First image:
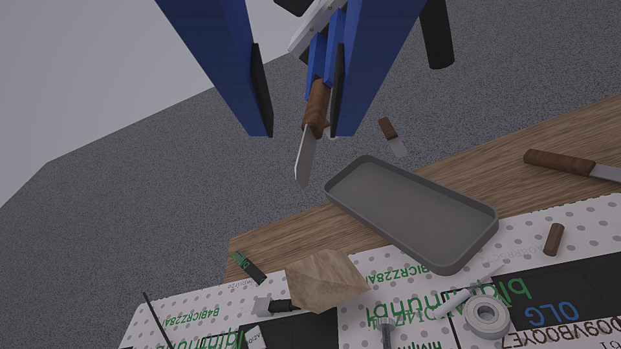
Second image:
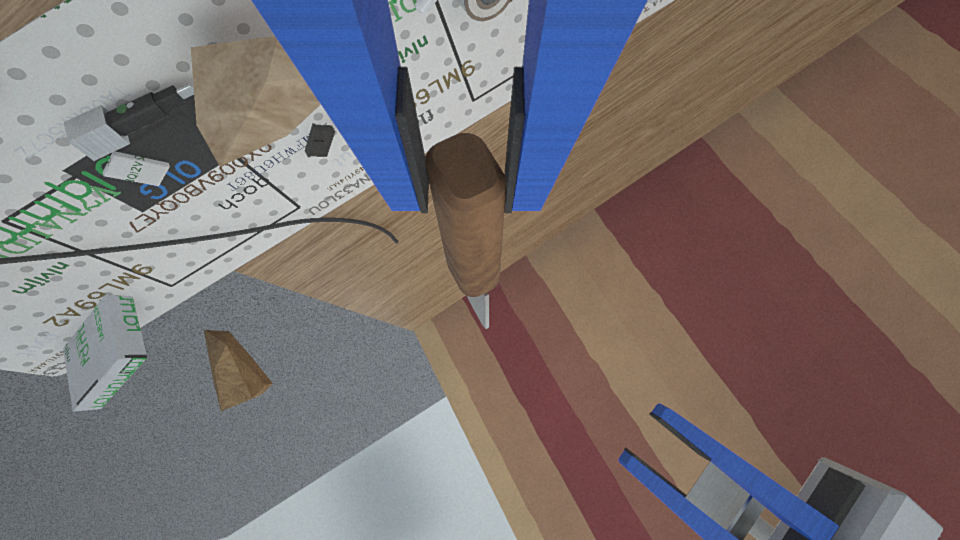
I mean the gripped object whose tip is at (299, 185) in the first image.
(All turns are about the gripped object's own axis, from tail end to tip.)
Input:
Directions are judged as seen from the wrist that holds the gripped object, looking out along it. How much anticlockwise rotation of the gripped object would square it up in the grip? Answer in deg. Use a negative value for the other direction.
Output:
-28
